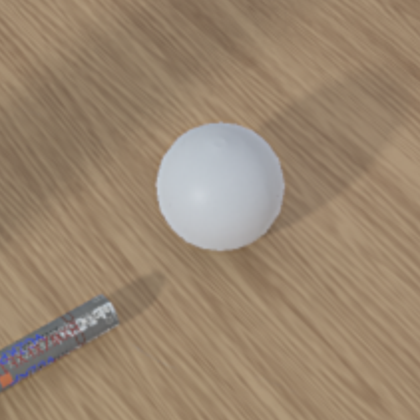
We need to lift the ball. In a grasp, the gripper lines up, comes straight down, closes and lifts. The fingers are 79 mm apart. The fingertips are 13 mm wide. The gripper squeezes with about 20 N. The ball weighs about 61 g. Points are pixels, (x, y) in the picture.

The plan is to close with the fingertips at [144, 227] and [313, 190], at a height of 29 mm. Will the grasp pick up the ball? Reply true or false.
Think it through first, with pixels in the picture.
Way in: clear.
The fingers overlap it by 28 mm from their tips.
Width at the pads: 55 mm
Once gripped, the pads press on it about 10° from head-on.
Weight: about 61 g
Center of mass: [220, 187], 14 mm horizontally from the middle of where it's gripped
The pads can hold that.
Answer: true
